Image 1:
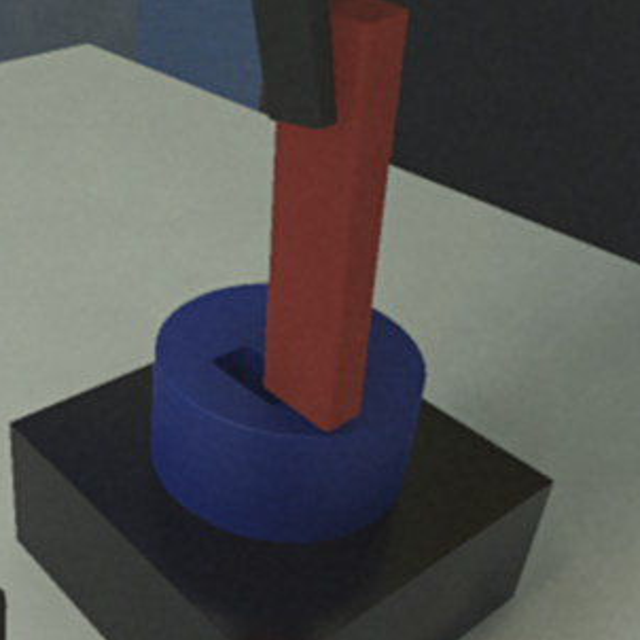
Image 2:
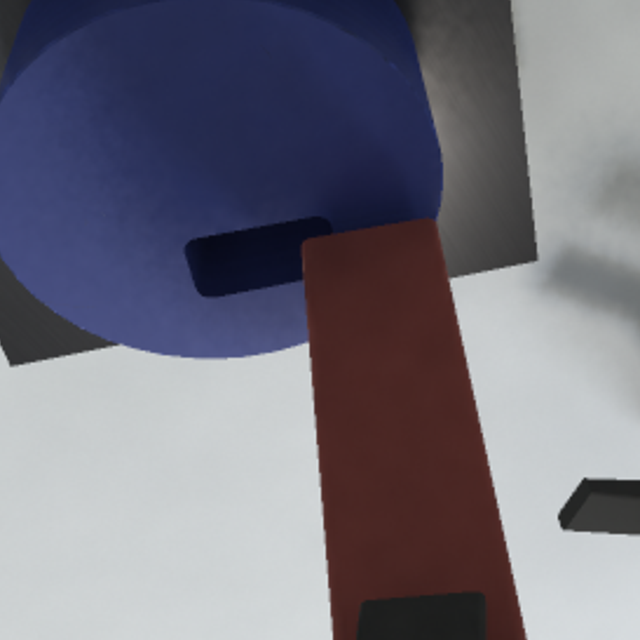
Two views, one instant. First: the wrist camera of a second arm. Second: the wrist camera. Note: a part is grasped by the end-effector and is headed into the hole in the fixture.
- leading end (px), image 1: [310, 397]
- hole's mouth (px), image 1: [259, 374]
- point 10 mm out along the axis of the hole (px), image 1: [264, 331]
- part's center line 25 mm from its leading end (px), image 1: [320, 283]
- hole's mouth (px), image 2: [263, 257]
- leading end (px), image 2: [373, 253]
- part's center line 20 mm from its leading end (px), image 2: [390, 366]
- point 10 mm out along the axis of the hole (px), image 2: [264, 306]
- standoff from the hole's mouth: 3.1 mm
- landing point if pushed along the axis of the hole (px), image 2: [371, 239]
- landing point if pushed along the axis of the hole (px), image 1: [308, 411]
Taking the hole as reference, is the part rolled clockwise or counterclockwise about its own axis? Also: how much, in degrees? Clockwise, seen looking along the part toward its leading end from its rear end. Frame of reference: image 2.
1 deg clockwise
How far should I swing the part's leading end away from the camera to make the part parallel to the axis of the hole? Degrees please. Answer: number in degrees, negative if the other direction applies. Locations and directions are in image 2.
5
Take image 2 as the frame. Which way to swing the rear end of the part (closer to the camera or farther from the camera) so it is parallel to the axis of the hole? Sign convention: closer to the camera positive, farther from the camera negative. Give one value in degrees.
5
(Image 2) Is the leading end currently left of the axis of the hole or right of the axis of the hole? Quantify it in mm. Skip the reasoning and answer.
13.7 mm right
